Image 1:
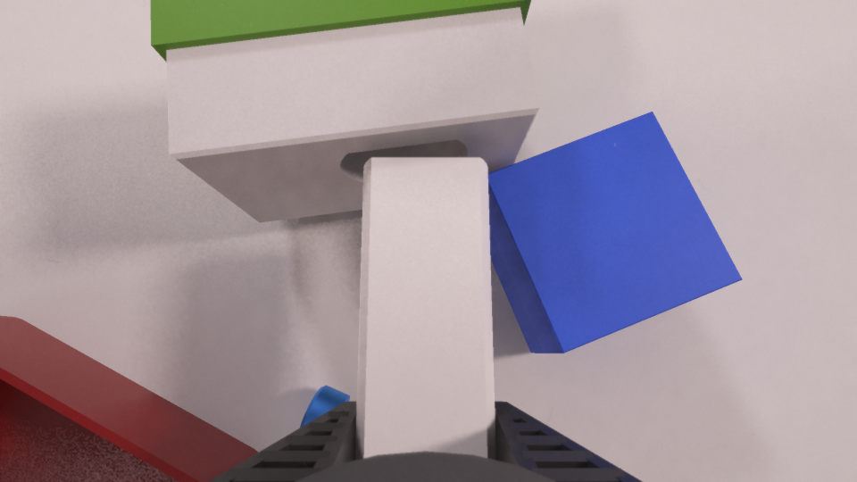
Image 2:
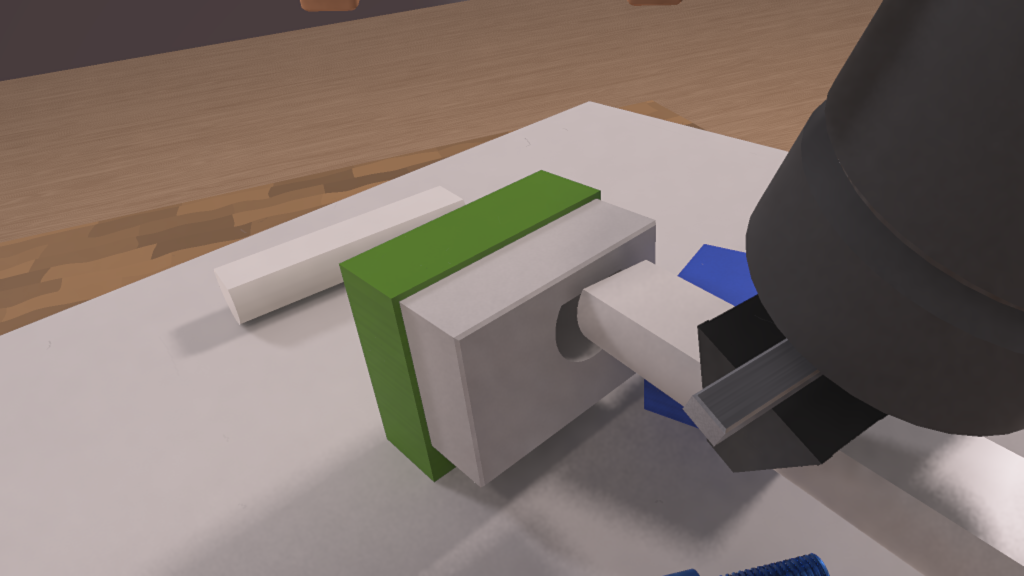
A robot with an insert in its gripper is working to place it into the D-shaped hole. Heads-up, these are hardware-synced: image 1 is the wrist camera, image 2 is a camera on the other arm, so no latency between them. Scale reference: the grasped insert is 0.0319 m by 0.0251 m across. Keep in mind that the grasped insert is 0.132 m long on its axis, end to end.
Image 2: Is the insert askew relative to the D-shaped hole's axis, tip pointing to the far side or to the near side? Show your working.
Tip at [615, 298]
50 mm back along its center line: [738, 372]
If it were straight, that would be at [753, 363]
The difference has a component of 7.5 px to the near side
At about 1.48 px/mm, that's 7.5 / 1.48 = 5.1 mm
Its tail end leans asin(5.1 / 50) = 6° that way, so its tip points to the far side
=> Far side
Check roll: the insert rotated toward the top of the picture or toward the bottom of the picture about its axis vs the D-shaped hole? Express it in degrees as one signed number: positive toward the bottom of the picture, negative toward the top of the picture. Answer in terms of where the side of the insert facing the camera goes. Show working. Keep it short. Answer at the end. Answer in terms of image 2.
Across its tip, its midline runs from [577, 316] to [652, 280]
Matched to the D-shaped hole, that would run from [577, 317] to [652, 279]
So it's rolled about 1° toward the top of the picture
=> -1
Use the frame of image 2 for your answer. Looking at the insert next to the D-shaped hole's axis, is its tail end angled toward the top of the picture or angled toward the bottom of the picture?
Down
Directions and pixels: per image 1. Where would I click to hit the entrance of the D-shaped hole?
[404, 162]
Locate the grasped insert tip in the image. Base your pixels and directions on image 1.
[425, 171]
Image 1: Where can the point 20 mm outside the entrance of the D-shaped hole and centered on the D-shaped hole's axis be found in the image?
[413, 232]
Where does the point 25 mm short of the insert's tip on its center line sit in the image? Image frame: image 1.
[425, 266]
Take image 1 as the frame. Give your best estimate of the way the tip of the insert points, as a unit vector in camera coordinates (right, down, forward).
[0.00, -0.98, 0.22]
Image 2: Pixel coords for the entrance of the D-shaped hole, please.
[593, 313]
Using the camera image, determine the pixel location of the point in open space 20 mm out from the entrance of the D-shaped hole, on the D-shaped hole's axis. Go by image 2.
[640, 337]
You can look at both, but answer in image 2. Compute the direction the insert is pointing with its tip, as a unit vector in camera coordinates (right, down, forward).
[-0.56, -0.39, 0.73]
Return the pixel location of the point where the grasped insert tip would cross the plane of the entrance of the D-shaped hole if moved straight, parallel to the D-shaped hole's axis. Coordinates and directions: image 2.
[603, 291]
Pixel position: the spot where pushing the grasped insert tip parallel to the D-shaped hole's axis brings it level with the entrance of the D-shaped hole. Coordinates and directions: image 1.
[422, 151]
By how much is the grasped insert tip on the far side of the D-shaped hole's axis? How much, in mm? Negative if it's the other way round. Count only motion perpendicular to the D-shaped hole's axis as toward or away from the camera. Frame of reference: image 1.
-5.9
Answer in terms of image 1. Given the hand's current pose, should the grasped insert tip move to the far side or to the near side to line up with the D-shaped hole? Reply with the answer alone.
Far side
